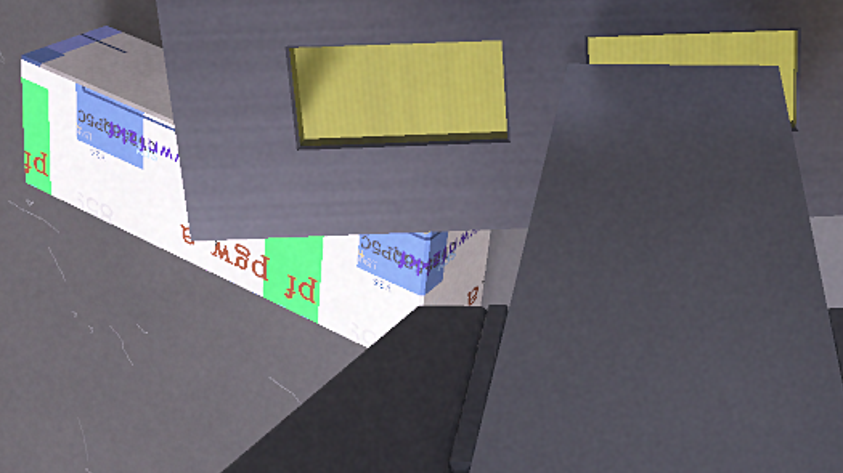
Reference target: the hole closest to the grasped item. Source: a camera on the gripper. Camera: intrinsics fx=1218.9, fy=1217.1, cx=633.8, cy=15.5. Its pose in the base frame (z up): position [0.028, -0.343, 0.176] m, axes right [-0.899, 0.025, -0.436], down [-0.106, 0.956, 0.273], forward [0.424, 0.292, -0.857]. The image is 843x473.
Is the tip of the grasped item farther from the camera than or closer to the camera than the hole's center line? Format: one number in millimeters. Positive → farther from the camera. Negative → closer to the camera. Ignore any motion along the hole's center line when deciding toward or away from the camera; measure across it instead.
1.0
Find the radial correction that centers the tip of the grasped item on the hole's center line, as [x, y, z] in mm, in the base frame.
[-2.5, -1.6, -1.4]
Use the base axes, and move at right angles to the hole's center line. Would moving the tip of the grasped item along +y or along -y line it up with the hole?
-y
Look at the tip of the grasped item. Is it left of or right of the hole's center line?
left
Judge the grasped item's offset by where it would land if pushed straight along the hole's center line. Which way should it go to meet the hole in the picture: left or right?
Right
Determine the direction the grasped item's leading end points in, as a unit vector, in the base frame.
[0.40, -0.04, -0.92]
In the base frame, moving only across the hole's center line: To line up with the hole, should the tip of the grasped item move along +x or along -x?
-x
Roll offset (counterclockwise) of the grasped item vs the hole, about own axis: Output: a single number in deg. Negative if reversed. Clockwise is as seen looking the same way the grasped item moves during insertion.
-1
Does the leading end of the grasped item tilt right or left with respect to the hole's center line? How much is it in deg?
5 degrees right
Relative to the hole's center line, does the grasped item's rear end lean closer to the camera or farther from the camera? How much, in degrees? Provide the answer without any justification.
1 degree farther
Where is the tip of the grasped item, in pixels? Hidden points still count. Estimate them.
(672, 107)
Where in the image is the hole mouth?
(693, 84)
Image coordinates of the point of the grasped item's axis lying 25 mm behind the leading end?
(671, 205)
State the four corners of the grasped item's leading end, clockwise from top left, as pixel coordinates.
(579, 69), (767, 71), (765, 145), (580, 143)
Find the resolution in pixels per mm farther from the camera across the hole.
7.5
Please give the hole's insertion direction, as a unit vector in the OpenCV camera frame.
[-0.04, -0.29, 0.96]
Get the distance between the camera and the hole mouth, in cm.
15.2 cm
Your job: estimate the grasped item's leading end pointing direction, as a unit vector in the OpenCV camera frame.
[0.04, -0.33, 0.94]
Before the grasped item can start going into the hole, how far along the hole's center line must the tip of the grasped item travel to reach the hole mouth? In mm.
3.6 mm
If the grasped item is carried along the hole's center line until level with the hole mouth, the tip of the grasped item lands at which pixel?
(670, 97)
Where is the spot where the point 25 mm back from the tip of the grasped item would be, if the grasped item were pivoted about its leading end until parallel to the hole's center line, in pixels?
(689, 196)
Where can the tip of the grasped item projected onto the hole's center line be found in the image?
(696, 94)
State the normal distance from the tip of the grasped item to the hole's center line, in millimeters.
3.3
